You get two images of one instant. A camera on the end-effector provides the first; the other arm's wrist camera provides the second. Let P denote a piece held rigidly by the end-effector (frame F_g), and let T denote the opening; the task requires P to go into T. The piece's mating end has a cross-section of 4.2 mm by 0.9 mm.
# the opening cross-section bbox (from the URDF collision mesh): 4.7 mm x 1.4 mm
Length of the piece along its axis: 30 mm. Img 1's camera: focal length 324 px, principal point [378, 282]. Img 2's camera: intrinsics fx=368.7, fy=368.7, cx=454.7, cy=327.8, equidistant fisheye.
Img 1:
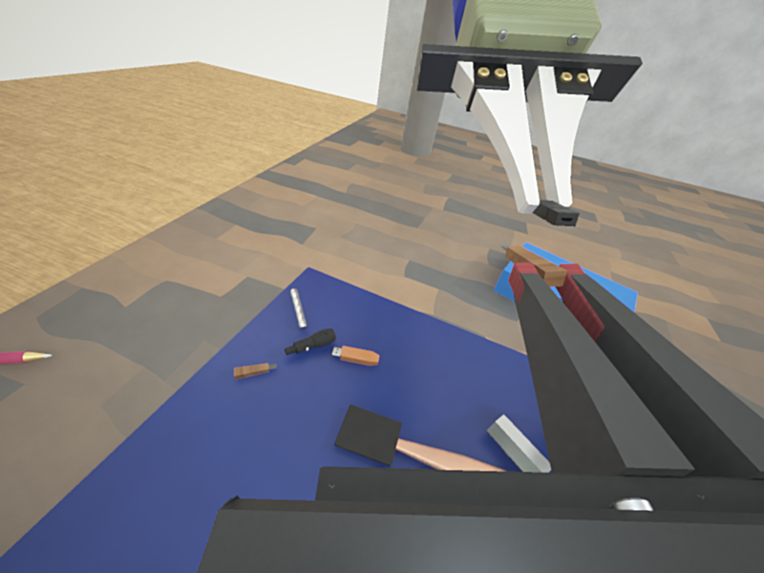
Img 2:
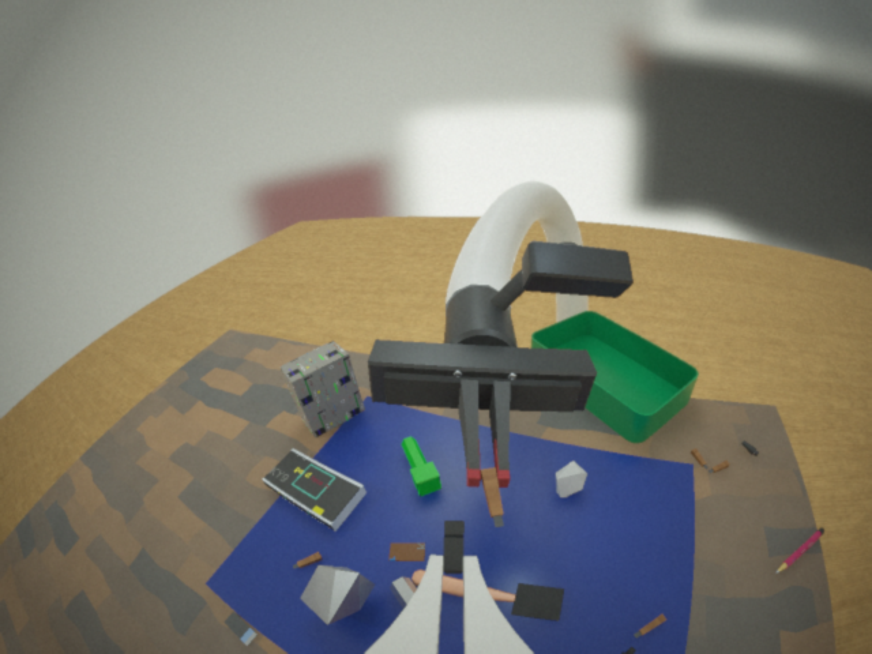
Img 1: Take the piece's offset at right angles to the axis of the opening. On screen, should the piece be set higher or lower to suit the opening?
higher
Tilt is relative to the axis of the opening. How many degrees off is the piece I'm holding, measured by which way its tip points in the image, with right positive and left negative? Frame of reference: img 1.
-10°
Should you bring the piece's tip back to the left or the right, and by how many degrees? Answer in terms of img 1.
The right, 10°
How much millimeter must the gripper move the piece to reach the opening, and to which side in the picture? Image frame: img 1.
21.7 mm to the right
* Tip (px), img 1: [505, 246]
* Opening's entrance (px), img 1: [567, 219]
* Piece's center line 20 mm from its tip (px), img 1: [534, 266]
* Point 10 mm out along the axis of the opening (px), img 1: [581, 227]
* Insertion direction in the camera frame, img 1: [0.01, -0.44, 0.90]
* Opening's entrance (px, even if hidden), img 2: [454, 521]
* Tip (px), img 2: [499, 526]
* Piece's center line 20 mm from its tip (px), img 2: [491, 489]
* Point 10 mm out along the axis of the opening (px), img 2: [454, 501]
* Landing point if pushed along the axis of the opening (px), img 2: [499, 527]
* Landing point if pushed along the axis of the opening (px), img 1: [504, 245]
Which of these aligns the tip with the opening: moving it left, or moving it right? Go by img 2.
Left
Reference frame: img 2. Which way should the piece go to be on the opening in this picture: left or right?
left
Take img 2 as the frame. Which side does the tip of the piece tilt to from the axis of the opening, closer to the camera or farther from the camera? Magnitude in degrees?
1 degree farther
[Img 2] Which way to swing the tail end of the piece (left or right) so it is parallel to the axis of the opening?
Right
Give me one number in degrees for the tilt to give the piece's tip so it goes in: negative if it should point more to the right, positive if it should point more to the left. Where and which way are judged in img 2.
+10°
